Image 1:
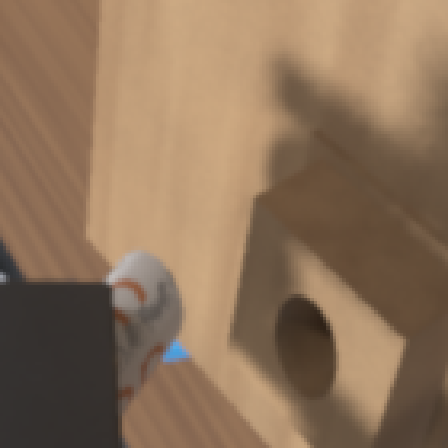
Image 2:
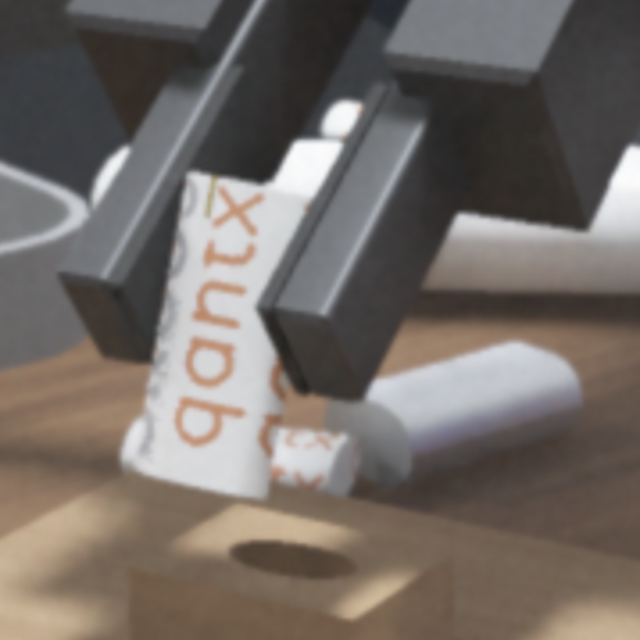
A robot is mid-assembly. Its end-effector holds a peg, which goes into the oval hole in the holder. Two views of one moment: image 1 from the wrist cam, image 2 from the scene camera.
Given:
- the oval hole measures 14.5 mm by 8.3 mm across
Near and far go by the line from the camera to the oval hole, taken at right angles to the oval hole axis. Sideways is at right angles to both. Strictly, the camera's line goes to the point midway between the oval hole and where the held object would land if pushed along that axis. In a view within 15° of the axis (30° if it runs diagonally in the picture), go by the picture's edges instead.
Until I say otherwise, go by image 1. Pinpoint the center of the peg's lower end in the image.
(149, 299)

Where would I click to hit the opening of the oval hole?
(305, 348)

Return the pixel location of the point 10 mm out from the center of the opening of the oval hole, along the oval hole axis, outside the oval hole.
(230, 397)

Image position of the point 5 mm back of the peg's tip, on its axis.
(122, 334)

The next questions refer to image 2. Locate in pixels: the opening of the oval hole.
(292, 559)

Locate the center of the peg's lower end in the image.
(199, 483)

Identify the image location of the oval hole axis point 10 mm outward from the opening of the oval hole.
(291, 465)

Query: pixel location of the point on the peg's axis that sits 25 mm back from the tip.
(248, 225)

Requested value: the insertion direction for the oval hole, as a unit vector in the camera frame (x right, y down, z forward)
[-0.02, 0.91, 0.41]

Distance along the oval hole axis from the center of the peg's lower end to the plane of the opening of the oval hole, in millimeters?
11.2 mm

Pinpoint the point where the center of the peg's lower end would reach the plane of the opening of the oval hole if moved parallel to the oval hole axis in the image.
(202, 591)

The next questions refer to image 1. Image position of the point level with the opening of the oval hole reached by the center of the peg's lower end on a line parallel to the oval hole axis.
(232, 250)

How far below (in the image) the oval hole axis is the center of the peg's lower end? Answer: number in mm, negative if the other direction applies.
-11.7

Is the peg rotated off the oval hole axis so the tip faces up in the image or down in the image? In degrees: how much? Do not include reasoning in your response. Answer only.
up, 19°

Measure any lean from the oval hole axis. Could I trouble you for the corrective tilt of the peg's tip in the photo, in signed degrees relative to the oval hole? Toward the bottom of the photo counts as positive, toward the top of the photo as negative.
+19°

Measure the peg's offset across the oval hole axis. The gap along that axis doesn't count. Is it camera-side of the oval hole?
No.

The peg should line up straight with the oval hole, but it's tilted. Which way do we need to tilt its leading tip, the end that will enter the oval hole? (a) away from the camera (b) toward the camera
b

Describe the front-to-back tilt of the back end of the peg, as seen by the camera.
Leaning toward the camera

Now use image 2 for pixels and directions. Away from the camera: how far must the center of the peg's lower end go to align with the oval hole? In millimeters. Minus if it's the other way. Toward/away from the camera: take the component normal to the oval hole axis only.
7.9

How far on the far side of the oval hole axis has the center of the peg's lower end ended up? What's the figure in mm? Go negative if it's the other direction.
-7.9

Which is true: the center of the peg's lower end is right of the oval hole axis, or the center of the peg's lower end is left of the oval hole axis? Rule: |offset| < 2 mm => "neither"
left

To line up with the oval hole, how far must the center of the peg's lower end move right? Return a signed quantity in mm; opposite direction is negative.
8.9
